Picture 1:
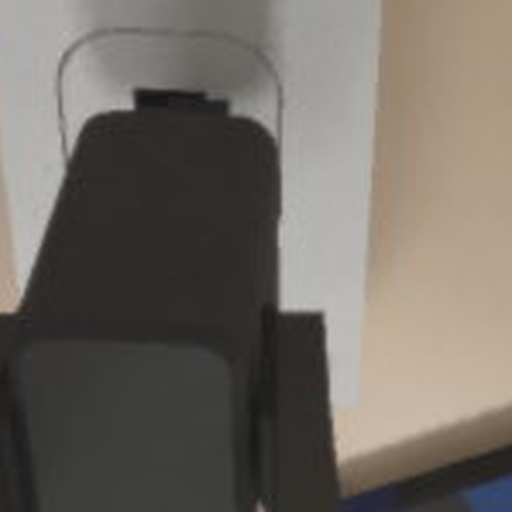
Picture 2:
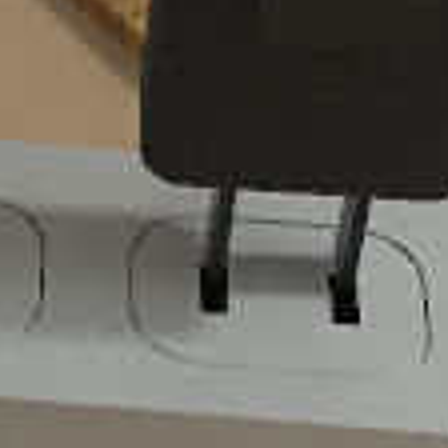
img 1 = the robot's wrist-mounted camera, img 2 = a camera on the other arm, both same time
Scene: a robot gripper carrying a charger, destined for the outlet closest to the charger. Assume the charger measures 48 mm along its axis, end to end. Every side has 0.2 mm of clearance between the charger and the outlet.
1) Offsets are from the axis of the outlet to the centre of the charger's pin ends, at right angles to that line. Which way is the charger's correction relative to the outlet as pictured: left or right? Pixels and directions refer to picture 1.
Left
